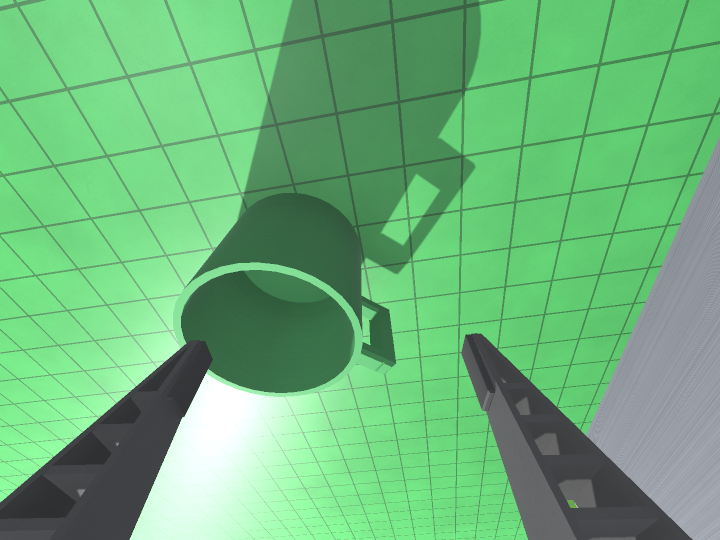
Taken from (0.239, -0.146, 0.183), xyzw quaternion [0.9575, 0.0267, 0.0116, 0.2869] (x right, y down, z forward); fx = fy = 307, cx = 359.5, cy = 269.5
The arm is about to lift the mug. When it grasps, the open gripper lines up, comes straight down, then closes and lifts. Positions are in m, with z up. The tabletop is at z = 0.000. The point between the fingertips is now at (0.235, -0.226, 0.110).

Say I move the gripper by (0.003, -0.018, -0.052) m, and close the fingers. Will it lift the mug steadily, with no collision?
Yes.

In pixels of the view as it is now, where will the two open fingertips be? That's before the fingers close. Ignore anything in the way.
(263, 297) and (431, 293)
